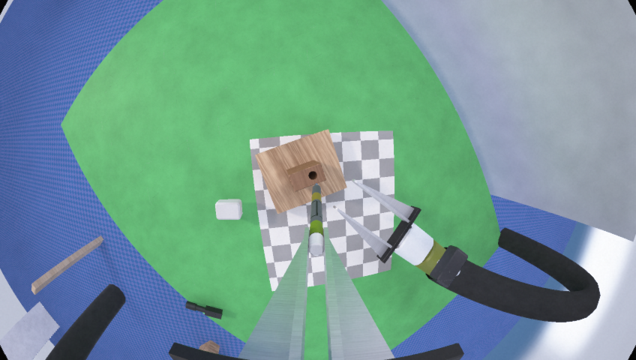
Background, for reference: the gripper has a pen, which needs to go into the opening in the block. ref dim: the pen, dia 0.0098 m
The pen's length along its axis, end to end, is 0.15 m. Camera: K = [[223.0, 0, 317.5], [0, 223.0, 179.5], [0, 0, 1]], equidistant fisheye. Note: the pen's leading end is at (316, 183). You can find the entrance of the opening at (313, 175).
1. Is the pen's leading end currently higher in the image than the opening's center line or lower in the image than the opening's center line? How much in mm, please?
10 mm lower

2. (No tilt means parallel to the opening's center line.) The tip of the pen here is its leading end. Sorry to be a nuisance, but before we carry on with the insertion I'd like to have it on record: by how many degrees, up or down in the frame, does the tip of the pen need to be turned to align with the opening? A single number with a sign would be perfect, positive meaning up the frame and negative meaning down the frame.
-6°

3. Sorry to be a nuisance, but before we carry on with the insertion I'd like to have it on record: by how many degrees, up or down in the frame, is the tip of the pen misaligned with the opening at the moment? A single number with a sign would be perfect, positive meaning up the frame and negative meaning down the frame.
+6°

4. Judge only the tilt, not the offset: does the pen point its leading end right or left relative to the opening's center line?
Right

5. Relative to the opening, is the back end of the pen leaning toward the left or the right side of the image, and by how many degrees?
Toward the left side, 10 degrees

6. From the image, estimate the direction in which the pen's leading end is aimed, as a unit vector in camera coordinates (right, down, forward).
[-0.01, -0.26, 0.96]

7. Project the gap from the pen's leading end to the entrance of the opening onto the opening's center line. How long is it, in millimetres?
Unclear from nearly end-on: probably 0 to 19 mm. A look from the side would help.

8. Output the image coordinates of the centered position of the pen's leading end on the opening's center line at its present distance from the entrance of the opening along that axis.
(313, 175)
